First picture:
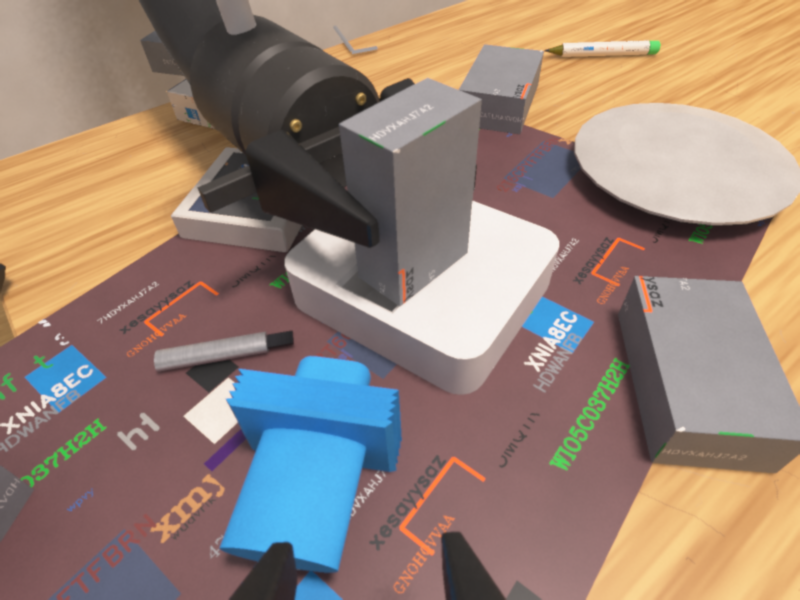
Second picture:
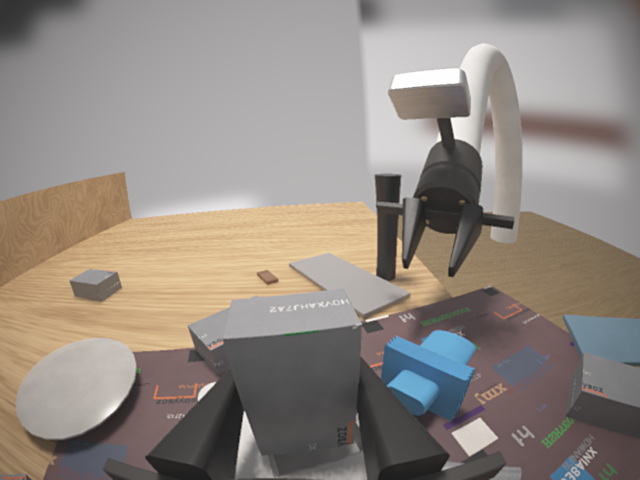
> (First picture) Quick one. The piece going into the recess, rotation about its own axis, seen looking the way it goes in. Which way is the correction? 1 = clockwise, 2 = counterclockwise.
2
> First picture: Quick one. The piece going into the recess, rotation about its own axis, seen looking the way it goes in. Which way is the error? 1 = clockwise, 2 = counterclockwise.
1
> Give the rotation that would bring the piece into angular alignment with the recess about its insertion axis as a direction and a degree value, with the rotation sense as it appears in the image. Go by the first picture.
anticlockwise 10 deg
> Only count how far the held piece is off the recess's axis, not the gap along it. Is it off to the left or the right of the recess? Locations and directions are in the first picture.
right
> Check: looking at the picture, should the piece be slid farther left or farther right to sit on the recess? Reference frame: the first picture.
Farther left
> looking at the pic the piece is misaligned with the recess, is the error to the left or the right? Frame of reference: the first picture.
to the right
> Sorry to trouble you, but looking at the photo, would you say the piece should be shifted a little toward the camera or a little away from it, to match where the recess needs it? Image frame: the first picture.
away
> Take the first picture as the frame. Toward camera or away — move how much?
0.9 mm away from the camera.
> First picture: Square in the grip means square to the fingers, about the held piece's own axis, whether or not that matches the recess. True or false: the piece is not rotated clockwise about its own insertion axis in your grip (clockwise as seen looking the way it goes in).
True
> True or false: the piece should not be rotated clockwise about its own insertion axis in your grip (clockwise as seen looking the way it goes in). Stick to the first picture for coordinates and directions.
False
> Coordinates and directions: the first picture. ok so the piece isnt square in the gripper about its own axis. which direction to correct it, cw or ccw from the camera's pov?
cw
